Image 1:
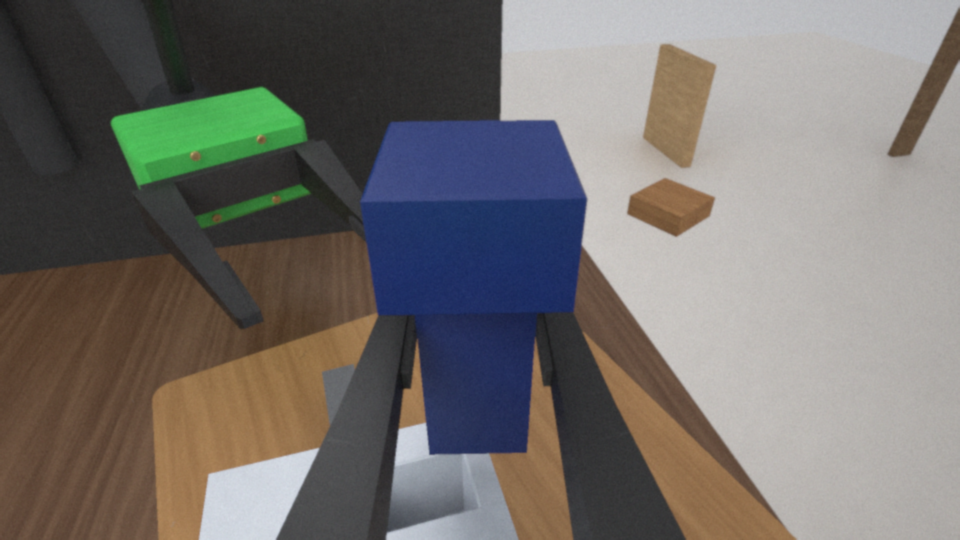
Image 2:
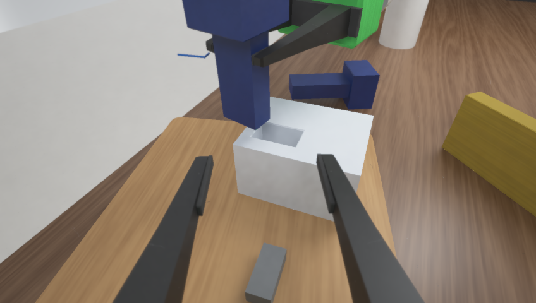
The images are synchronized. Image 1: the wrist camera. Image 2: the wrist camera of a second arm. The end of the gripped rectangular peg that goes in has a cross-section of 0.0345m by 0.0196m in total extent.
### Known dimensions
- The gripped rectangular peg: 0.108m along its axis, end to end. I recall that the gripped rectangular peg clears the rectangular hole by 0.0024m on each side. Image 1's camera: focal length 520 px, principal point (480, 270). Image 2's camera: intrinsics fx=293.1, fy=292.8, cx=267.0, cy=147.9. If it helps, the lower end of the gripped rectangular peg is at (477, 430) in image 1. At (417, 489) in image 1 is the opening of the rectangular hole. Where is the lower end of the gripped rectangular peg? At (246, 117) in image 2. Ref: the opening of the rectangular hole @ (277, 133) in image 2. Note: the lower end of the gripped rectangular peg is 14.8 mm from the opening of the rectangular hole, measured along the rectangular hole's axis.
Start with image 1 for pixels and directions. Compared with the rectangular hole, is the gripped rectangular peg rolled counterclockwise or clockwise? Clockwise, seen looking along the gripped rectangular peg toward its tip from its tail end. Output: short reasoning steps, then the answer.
Across its tip, its midline runs from (430, 431) to (524, 430)
Matched to the rectangular hole, that would run from (431, 442) to (522, 420)
So it's rolled about 15° clockwise
Answer: Clockwise
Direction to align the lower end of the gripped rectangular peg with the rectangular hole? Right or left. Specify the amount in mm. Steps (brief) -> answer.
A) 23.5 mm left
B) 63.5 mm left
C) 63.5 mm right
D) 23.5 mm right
Tip at (477, 430), rectangular hole at (417, 489)
Gap along the axis ≈ 14.8 mm
Pushed straight in, it lands at (478, 454)
Its miss has a component of 63.1 px right
Scale that way ≈ 2.69 px/mm
Offset = 63.1 / 2.69 = 23.5 mm
Answer: A
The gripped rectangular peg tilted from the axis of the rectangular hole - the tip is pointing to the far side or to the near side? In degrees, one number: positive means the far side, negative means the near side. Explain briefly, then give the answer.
Tip at (477, 430)
50 mm back along its center line: (476, 328)
If it were straight, that would be at (476, 330)
The difference has a component of 2.8 px to the far side
At about 2.21 px/mm, that's 2.8 / 2.21 = 1.3 mm
Its tail end leans asin(1.3 / 50) = 1° that way, so its tip points to the near side
Answer: -1
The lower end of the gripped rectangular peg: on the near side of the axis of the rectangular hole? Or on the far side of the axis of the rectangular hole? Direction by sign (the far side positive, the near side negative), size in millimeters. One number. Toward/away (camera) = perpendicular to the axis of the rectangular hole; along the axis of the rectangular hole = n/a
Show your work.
Image 1: tip at (477, 430), rectangular hole at (417, 489)
Image 2: tip at (246, 117), rectangular hole at (277, 133)
Let g be the gap along the axis, d the offset away from image 1's camera, and s the offset to the right in image 1
s ≈ 23.5 mm
In image 1 it looks 15.4 mm out along the axis: 0.52 g + 0.85 d - 0.09 s = 15.4
In image 2 it looks 12.7 mm out along the axis: 0.81 g - 0.51 d + 0.28 s = 12.7
Solving: g = 14.8 mm, d = 11.5 mm
Answer: +11.5
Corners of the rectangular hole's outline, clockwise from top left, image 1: (359, 473), (461, 448), (478, 505), (366, 537)
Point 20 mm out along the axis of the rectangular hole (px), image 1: (412, 456)
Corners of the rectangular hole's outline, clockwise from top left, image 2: (262, 121), (303, 130), (295, 146), (251, 136)
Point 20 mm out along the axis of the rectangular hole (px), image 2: (278, 113)
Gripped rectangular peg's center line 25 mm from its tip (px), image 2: (244, 91)
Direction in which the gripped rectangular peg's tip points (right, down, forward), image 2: [0.02, 0.77, 0.64]
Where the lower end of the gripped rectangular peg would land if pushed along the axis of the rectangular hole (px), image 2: (247, 132)
